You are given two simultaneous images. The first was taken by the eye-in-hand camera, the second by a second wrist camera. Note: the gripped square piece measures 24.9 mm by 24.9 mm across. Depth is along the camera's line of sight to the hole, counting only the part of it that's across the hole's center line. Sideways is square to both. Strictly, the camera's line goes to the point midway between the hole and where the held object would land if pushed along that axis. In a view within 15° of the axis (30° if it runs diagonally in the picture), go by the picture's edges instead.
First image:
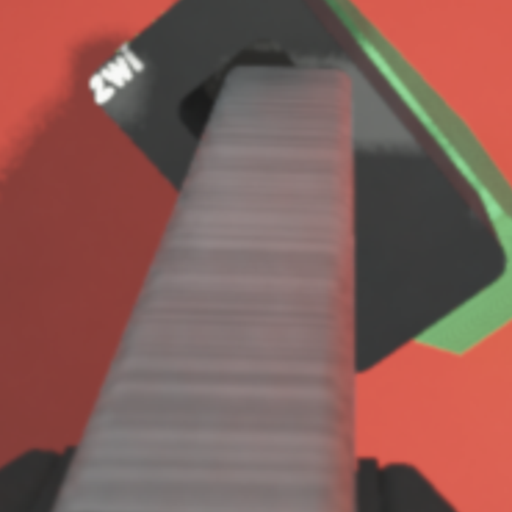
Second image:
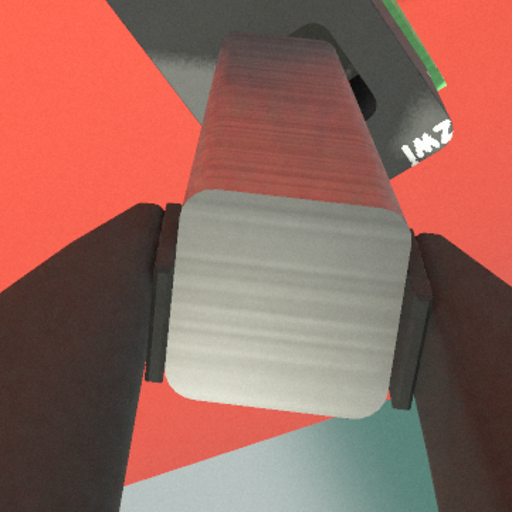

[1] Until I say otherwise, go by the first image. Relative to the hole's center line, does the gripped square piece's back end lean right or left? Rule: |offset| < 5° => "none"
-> none
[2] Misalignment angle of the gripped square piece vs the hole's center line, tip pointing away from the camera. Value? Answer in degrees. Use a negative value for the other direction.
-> -7
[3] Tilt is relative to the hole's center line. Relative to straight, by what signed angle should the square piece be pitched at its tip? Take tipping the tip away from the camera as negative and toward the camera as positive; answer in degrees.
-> -7°
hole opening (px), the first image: (259,118)
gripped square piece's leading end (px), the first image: (288,126)
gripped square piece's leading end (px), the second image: (273,92)
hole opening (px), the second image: (301,95)
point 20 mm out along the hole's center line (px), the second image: (305,131)
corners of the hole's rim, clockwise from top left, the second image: (218,81), (318,15), (383,109), (285,170)
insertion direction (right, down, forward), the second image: [0.06, -0.37, 0.93]
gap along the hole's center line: 2.0 mm
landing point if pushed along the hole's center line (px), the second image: (273,89)
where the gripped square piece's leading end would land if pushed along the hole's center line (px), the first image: (289,123)
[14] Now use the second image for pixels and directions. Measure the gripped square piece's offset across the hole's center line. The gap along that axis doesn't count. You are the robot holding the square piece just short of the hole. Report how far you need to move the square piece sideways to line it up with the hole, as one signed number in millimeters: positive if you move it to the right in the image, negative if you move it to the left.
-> +5.9 mm
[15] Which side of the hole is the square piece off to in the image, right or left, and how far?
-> Left, 5.9 mm
